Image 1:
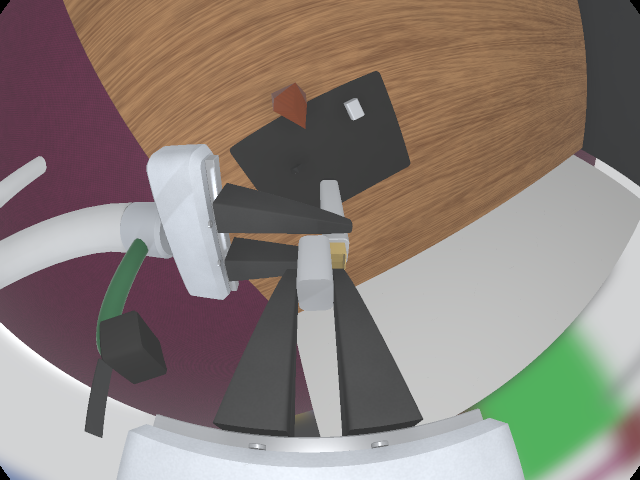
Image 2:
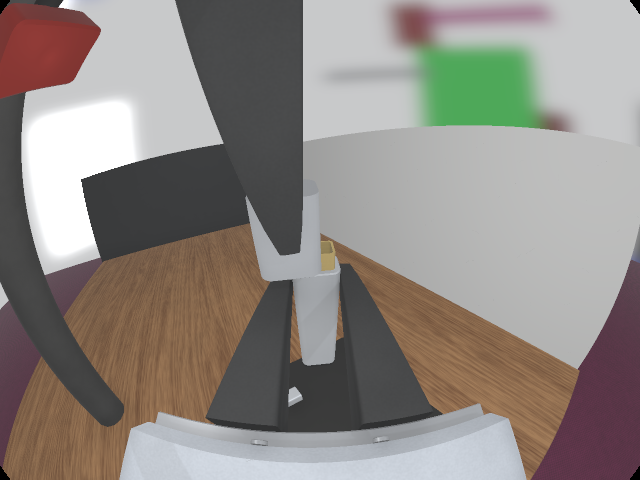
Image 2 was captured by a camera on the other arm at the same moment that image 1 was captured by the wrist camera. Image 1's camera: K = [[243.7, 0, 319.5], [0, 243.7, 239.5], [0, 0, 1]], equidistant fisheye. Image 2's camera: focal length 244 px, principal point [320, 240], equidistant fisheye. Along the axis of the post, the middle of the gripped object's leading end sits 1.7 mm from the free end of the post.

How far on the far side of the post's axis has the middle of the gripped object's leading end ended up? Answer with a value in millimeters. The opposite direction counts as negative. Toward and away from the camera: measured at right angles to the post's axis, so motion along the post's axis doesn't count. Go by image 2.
-14.1
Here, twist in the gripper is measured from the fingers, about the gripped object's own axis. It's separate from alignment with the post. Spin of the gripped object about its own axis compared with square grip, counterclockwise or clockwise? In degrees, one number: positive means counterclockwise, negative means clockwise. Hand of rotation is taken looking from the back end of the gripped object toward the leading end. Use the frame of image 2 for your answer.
+2
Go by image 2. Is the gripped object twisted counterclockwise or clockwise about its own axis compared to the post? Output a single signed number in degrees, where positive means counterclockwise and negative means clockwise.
+2
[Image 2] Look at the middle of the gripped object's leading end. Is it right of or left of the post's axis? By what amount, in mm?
left, 10.9 mm
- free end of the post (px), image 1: [337, 263]
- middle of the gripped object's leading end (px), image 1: [314, 251]
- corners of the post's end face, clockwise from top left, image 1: [328, 252], [346, 252], [344, 272], [327, 273]
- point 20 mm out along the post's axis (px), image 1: [339, 288]
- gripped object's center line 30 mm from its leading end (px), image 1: [315, 291]
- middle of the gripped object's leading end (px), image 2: [290, 265]
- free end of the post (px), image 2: [314, 248]
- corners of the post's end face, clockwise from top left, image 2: [295, 243], [332, 240], [335, 253], [296, 256]
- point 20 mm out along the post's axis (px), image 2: [313, 208]
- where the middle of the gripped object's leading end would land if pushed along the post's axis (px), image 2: [291, 269]
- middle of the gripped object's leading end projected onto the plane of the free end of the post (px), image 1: [314, 249]
